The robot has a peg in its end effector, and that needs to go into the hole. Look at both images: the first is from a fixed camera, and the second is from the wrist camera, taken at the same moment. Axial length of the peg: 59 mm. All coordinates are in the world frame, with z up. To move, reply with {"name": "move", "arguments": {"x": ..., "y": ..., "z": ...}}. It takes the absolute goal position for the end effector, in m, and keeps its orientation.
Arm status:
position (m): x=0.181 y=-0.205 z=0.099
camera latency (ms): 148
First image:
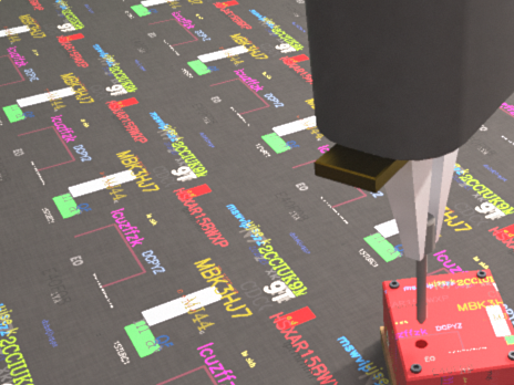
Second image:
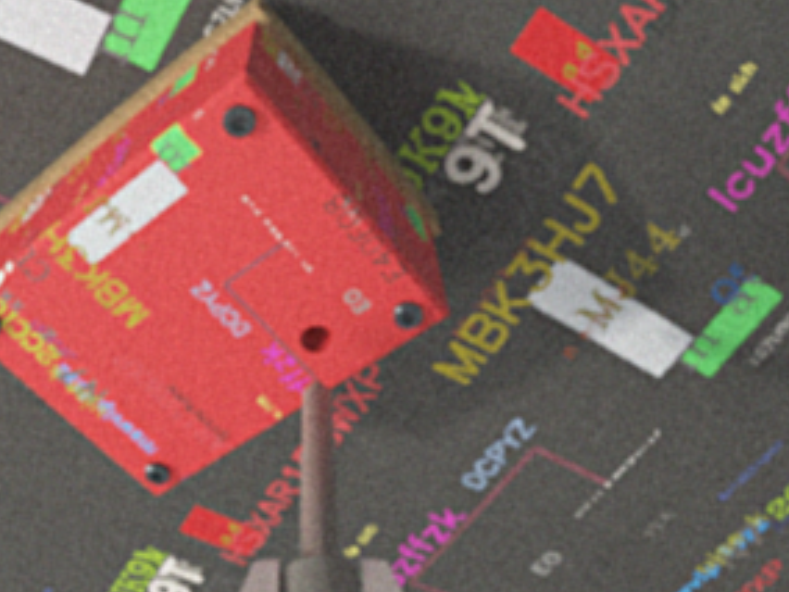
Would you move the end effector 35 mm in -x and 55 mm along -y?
{"name": "move", "arguments": {"x": 0.146, "y": -0.260, "z": 0.099}}
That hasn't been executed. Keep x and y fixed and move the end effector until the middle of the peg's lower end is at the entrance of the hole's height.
{"name": "move", "arguments": {"x": 0.181, "y": -0.205, "z": 0.086}}
